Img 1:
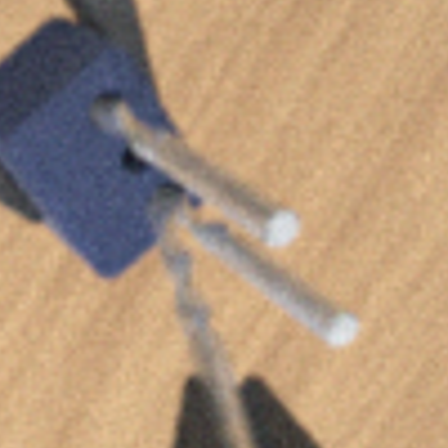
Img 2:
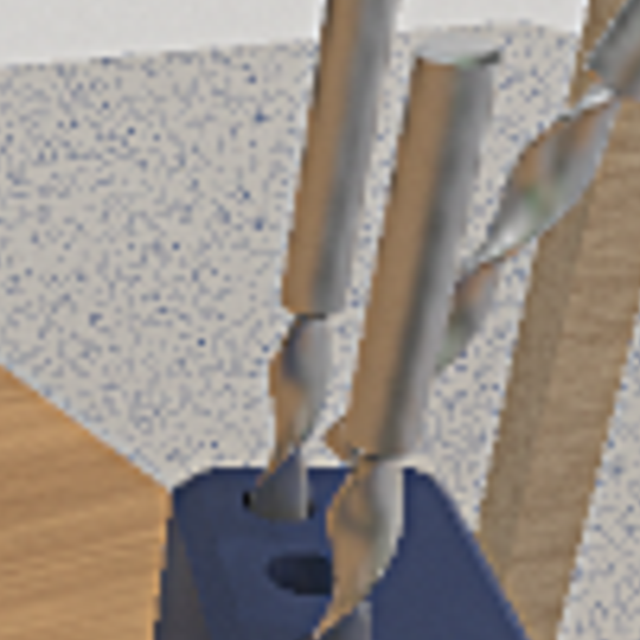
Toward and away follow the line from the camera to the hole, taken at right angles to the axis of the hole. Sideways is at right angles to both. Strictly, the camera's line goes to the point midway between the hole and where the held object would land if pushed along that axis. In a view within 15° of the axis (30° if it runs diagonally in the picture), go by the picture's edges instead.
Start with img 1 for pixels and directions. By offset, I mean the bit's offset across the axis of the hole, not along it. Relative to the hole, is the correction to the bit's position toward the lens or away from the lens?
Toward the lens

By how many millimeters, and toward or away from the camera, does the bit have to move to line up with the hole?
4 mm toward the camera.

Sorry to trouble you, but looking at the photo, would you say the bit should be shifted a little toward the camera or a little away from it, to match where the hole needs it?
toward

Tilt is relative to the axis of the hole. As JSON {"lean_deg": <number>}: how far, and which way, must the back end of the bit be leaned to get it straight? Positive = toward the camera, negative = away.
{"lean_deg": -12}

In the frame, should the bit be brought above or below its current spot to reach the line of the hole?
Above

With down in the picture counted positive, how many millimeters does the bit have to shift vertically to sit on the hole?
-5 mm

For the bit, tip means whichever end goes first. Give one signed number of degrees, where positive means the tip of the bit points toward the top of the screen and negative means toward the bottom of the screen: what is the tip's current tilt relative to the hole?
18
